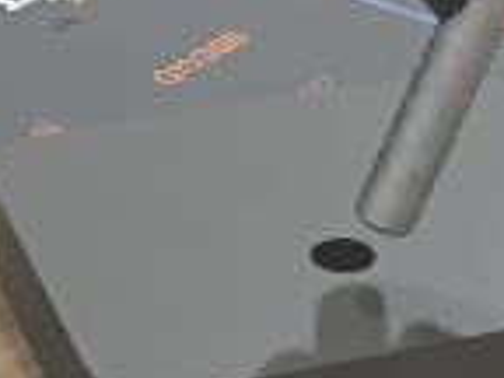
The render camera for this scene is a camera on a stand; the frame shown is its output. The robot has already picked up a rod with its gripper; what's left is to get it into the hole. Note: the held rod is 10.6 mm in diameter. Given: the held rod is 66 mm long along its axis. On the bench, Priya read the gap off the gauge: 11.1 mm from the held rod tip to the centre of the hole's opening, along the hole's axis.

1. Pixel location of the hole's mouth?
(343, 255)
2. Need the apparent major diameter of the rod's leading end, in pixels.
49 px
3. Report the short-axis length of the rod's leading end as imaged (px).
14 px
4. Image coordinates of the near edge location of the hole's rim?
(341, 273)
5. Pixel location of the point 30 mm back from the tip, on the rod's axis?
(455, 62)
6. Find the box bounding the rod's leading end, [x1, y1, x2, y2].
[358, 212, 403, 237]
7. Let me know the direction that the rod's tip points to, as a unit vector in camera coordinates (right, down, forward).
[-0.38, 0.86, 0.34]
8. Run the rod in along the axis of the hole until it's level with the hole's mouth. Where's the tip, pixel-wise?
(377, 281)
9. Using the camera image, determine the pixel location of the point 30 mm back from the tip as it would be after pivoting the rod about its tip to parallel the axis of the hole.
(390, 62)
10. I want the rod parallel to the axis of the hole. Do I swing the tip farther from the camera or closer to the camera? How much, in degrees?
farther, 12.6°
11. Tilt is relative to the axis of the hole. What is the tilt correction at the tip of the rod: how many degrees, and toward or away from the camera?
12.6° away from the camera
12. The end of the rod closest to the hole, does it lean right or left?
It leans left.
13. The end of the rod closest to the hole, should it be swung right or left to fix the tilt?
It should be swung right.
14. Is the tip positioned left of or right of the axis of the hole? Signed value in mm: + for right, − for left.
6.0
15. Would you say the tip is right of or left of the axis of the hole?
right
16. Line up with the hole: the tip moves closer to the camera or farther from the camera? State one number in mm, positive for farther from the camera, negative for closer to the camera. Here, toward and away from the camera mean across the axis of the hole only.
7.6
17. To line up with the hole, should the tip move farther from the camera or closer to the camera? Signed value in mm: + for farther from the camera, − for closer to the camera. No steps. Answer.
7.6
